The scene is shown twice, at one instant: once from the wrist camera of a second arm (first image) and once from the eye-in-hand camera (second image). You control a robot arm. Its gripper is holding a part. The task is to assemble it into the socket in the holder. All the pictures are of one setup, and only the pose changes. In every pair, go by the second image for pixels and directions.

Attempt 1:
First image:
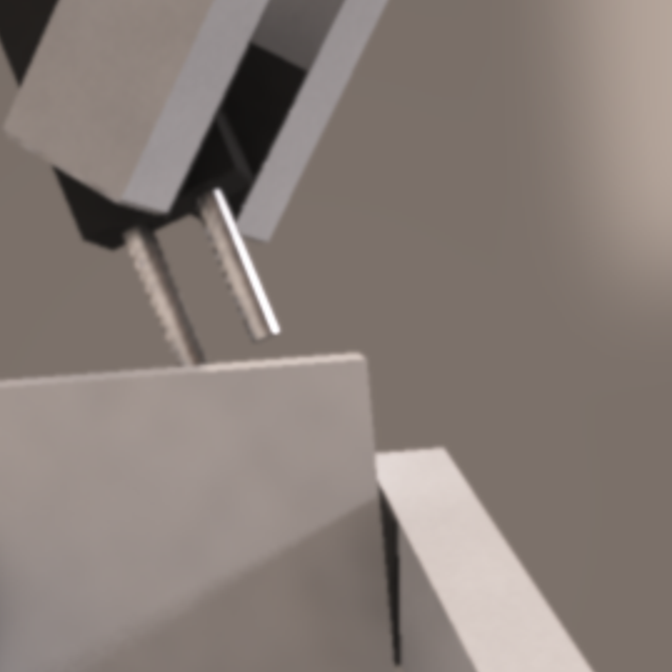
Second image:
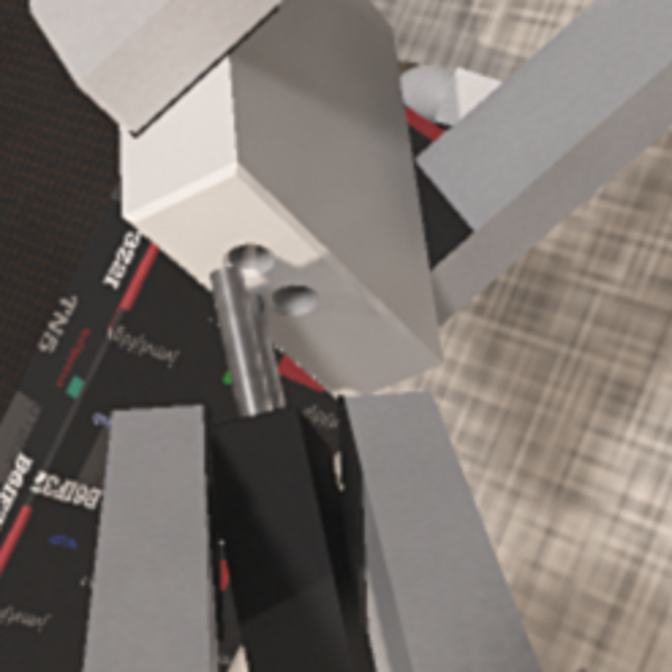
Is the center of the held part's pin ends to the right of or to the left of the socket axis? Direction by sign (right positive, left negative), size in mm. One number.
-3
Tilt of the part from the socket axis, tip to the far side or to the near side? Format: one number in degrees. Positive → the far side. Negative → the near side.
-16
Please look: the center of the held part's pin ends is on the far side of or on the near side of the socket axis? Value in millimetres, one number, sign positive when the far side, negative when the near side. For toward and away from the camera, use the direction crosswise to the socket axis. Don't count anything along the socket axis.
-2
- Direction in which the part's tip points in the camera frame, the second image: [-0.22, -0.94, 0.25]
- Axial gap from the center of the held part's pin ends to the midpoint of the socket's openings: 2 mm

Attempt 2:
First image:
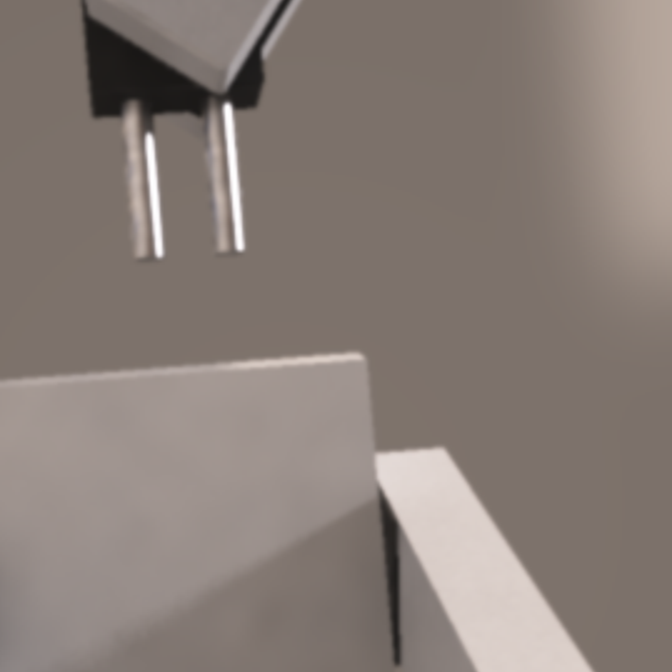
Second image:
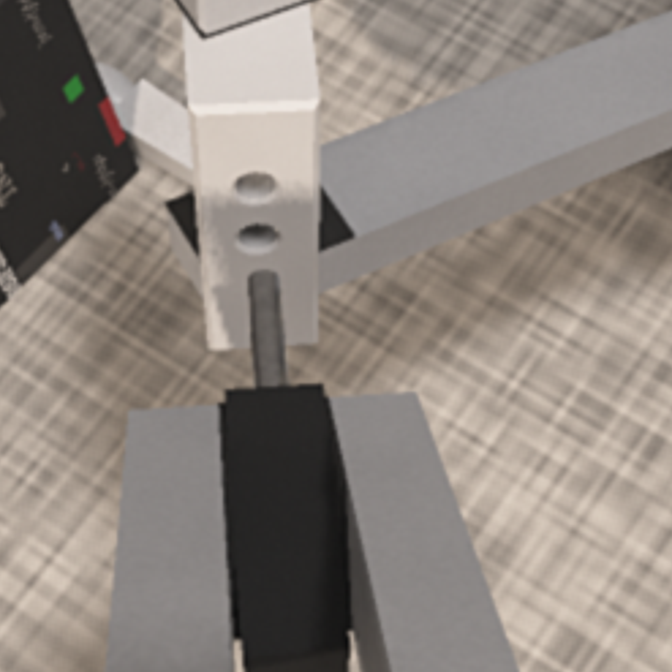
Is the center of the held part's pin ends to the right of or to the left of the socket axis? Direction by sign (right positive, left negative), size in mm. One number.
0
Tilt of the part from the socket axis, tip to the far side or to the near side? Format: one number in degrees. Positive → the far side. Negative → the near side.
0
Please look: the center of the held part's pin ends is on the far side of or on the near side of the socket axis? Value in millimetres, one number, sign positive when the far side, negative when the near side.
0
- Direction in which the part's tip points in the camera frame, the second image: [-0.12, -0.84, 0.52]
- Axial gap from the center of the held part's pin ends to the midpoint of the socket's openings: 12 mm

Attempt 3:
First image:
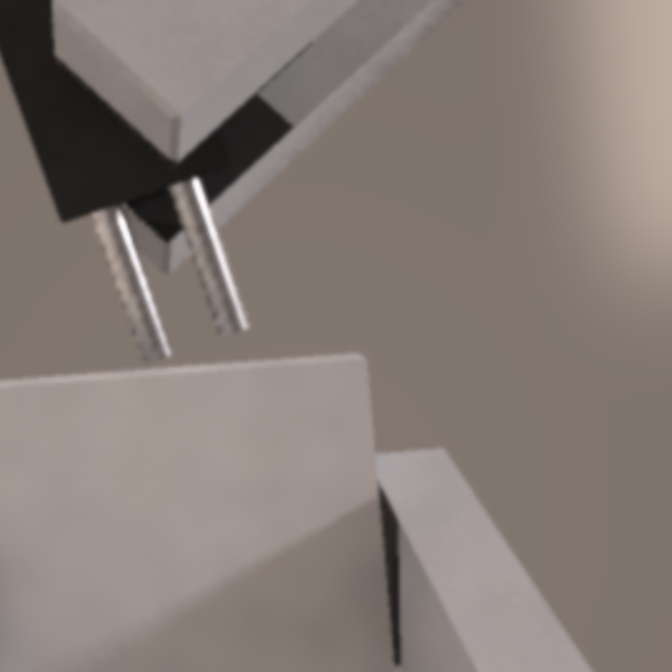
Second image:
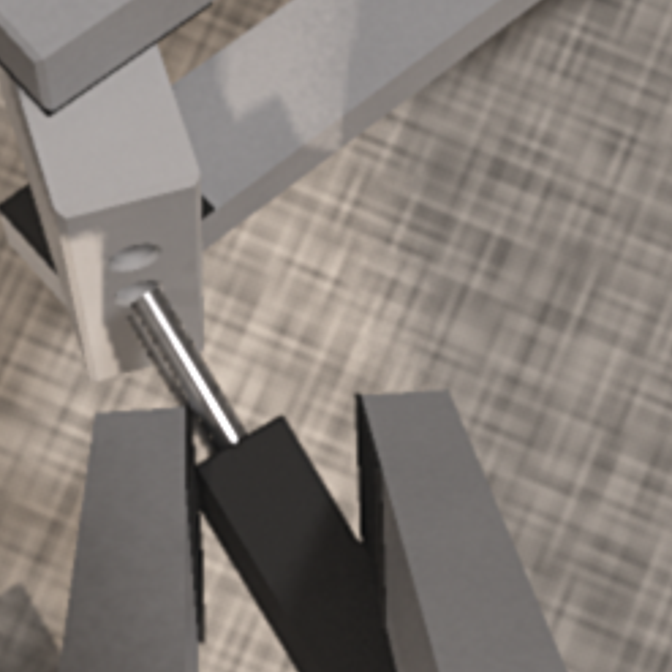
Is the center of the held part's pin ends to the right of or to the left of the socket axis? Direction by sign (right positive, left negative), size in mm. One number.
0
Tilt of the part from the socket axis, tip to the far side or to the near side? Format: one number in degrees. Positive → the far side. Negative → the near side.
-16
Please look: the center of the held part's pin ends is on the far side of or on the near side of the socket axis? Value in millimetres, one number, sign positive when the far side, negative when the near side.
0
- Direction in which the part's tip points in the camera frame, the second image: [-0.51, -0.86, -0.04]
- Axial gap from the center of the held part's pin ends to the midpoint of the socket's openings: 3 mm
